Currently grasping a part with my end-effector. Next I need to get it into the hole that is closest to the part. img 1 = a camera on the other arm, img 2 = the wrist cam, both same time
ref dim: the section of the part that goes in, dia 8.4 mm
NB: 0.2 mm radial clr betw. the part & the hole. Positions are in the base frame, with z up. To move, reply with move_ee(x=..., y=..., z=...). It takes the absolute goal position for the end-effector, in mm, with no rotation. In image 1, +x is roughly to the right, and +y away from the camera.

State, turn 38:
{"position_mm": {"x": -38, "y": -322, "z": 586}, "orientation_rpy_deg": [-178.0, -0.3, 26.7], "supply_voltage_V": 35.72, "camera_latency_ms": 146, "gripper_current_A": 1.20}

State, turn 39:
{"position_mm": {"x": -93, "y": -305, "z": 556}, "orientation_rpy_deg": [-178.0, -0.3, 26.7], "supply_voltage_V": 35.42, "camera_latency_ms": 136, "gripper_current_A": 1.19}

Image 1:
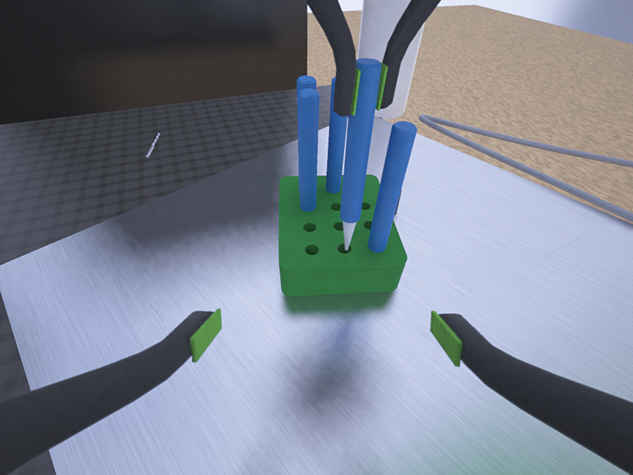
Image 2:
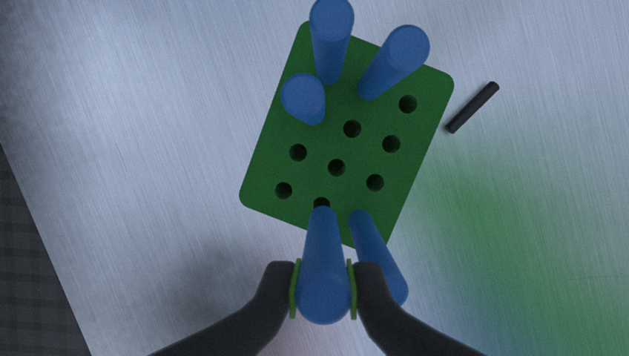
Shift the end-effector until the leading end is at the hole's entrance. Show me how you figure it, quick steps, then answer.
Now at {"x": -93, "y": -305, "z": 556}
Move by {"x": -1, "y": 1, "z": 0}
x: -93 - 1 = -94
y: -305 + 1 = -304
z: 556 + 0 = 556
Answer: move_ee(x=-94, y=-304, z=556)
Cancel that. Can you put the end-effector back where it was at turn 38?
move_ee(x=-38, y=-322, z=586)
